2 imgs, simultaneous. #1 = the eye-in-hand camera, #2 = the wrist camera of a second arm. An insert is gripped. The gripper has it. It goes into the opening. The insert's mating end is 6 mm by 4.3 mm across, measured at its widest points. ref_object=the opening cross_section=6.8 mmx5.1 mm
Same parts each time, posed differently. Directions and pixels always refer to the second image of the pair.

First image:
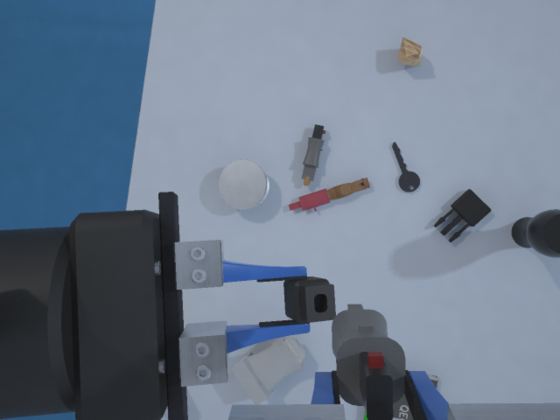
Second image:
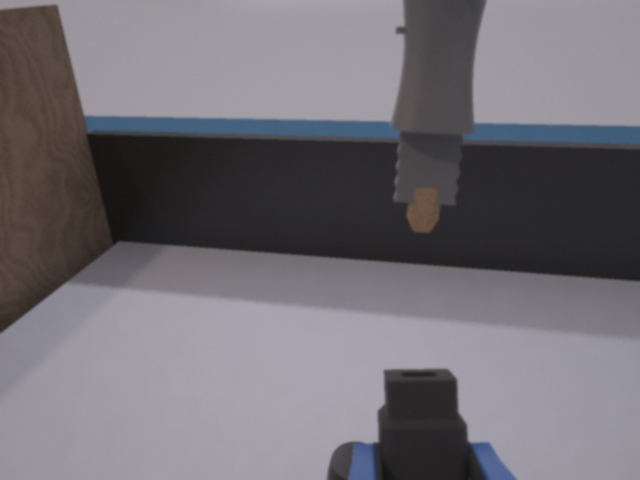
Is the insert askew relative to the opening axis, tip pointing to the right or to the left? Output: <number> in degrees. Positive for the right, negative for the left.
-7

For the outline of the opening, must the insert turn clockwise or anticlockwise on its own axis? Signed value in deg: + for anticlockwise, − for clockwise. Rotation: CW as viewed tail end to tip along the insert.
1
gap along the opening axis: 28 mm

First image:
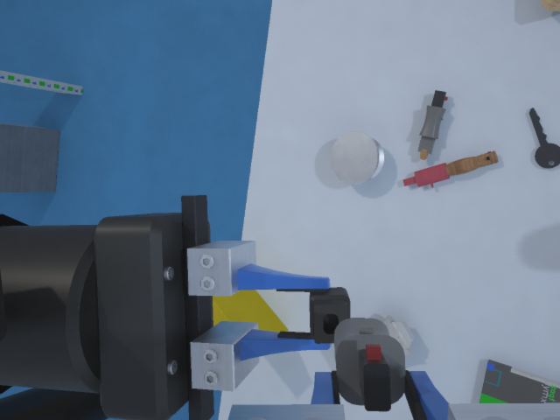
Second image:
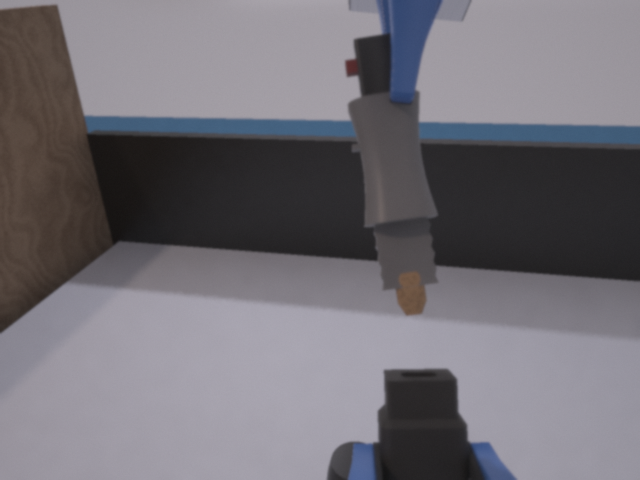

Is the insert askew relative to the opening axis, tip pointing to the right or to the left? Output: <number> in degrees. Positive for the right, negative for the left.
6

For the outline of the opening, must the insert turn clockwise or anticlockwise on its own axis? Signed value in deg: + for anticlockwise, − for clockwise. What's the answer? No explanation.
0
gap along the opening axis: 11 mm

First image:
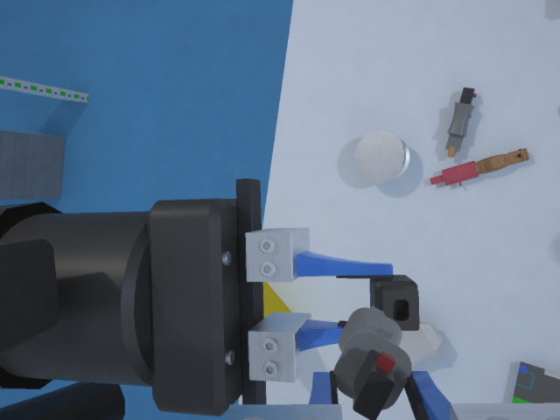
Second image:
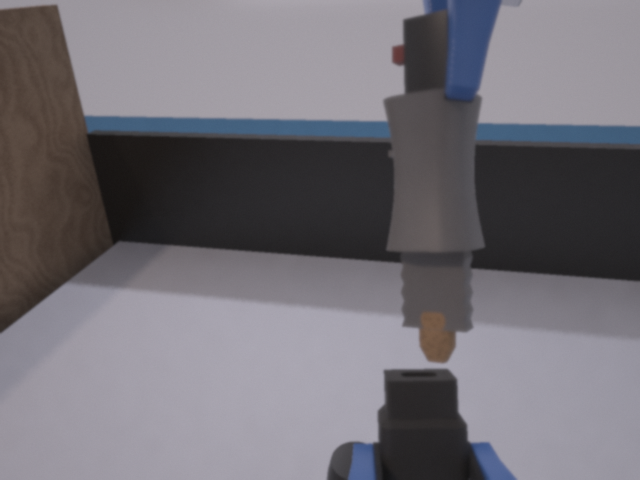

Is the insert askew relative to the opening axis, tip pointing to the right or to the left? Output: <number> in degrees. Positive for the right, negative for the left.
-1

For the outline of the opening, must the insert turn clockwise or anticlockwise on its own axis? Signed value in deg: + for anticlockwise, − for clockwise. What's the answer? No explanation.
29
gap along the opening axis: 4 mm

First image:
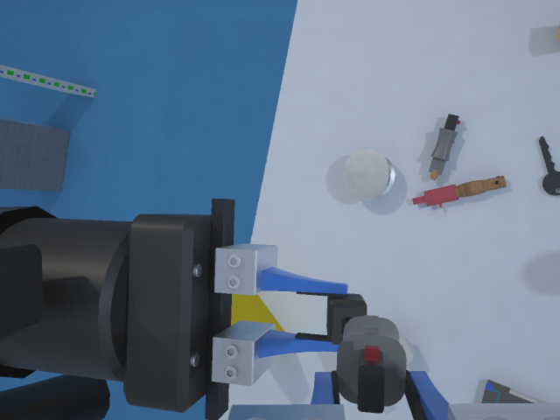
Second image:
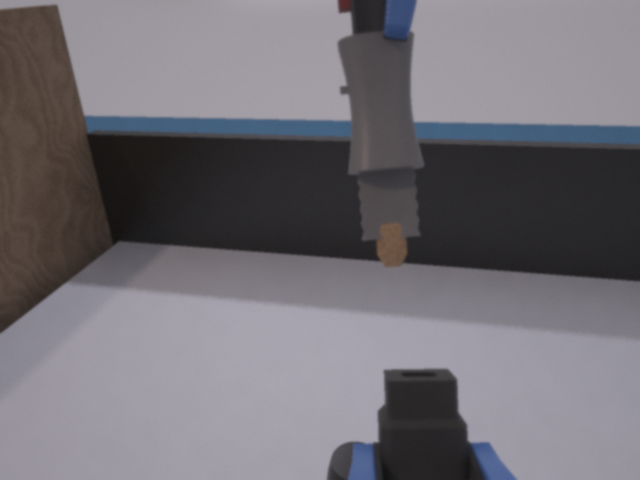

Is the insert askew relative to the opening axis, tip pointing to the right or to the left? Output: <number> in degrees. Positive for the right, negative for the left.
3

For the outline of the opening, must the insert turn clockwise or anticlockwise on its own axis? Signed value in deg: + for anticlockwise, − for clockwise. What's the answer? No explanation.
0
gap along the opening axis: 21 mm

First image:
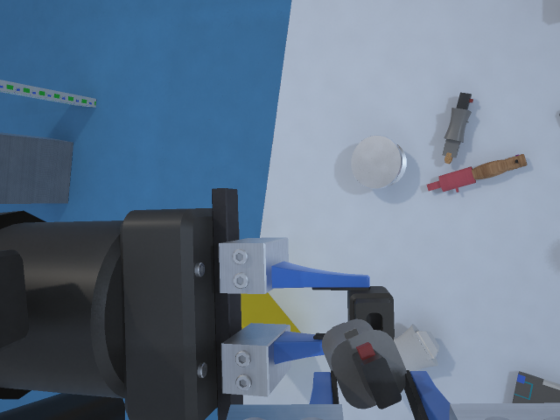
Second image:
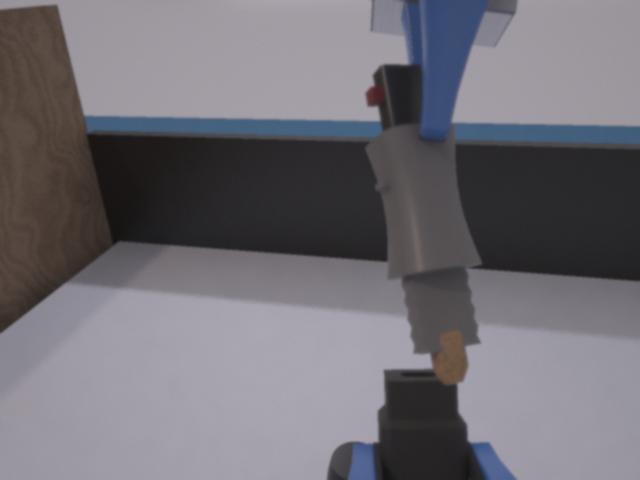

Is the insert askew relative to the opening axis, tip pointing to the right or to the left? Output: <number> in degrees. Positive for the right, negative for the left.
8

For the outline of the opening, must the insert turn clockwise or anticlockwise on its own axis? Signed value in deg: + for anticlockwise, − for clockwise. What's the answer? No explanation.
-21
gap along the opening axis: 0 mm
